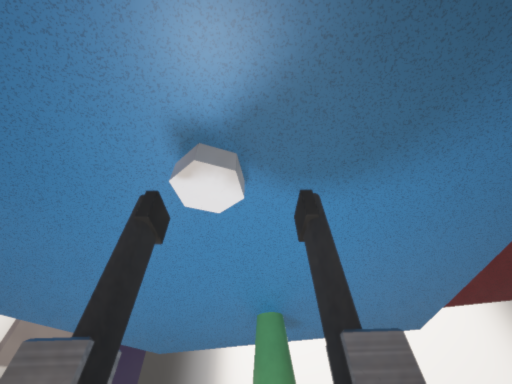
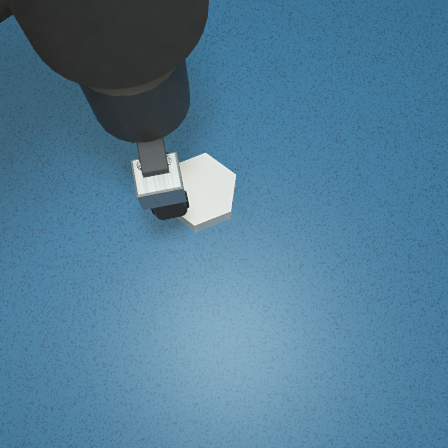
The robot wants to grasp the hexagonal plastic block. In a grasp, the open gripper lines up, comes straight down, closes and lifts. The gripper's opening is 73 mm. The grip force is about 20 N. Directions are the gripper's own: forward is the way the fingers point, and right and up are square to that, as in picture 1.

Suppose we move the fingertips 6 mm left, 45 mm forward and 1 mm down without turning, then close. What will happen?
A finger hits the hexagonal plastic block on the way in.
